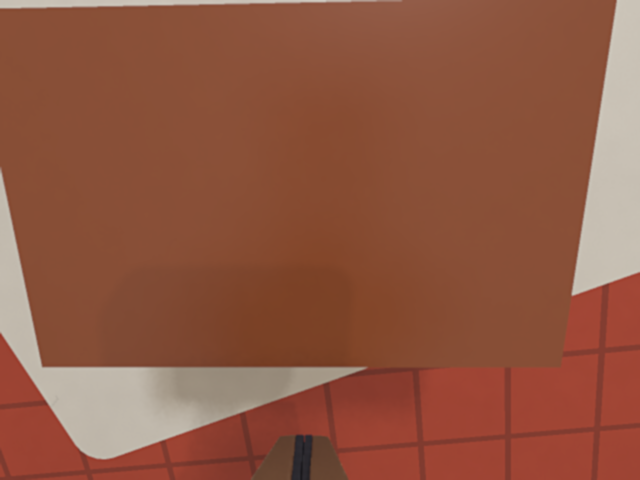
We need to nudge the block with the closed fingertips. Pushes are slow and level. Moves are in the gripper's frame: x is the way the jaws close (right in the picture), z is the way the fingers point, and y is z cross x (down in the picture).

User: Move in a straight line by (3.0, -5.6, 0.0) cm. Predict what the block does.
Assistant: It slides, and turns counterclockwise by about 30° (seen from above).
